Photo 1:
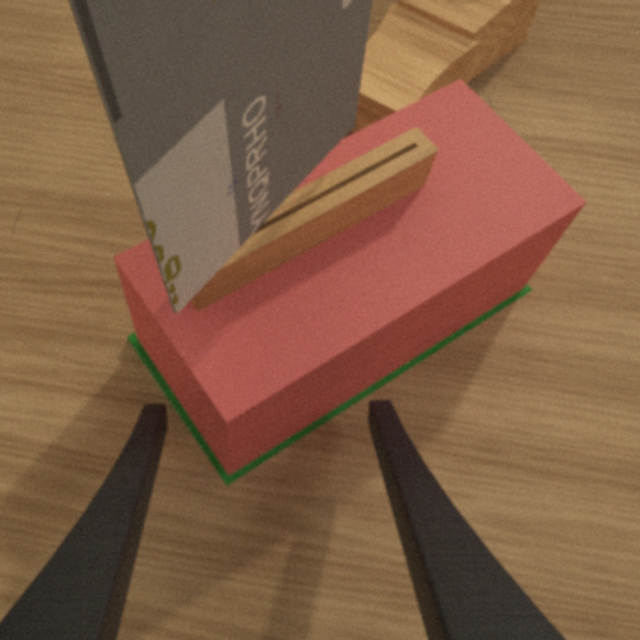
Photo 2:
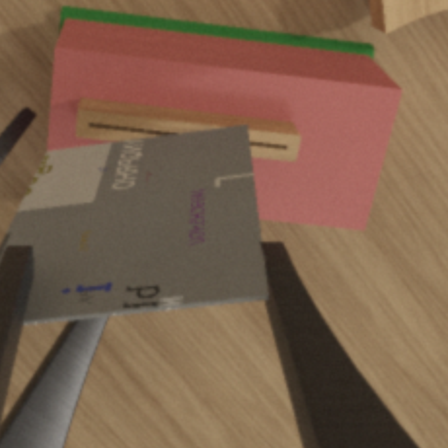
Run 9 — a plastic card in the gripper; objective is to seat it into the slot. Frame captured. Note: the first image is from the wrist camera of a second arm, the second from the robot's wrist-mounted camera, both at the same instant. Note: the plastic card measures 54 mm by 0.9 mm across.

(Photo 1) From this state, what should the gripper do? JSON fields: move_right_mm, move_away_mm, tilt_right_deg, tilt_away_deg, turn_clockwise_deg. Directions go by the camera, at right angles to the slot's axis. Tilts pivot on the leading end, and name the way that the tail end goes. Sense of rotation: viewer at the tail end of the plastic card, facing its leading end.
{"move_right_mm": 8.3, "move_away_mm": 8.0, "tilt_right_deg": 3, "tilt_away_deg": 3, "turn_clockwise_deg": 17}
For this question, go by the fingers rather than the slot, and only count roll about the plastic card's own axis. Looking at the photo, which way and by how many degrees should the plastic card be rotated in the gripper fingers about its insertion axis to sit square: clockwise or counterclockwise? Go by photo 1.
clockwise, 8.7°
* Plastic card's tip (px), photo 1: (268,214)
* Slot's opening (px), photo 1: (312,199)
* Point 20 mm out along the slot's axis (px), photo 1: (324,126)
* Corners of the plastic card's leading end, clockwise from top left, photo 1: (347,128), (350,131), (182,309), (178,306)
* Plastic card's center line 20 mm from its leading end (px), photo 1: (266,144)
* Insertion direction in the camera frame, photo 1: [-0.04, 0.40, 0.91]
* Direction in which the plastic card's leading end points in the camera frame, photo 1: [0.02, 0.35, 0.94]
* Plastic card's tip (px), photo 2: (146,139)
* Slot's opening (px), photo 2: (188,136)
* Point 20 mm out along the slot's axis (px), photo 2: (193,164)
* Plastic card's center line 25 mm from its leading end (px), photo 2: (138,175)
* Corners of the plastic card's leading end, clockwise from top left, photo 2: (52,150), (242,124), (242,127), (53,153)
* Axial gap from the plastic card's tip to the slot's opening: 4.0 mm
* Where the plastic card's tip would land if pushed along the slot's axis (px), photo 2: (145,133)
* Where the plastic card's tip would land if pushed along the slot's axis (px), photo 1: (268,227)
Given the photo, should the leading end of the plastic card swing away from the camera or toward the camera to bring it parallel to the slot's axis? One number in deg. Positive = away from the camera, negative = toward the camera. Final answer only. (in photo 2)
-0.5
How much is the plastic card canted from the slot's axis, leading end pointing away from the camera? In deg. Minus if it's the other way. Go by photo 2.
+0.5
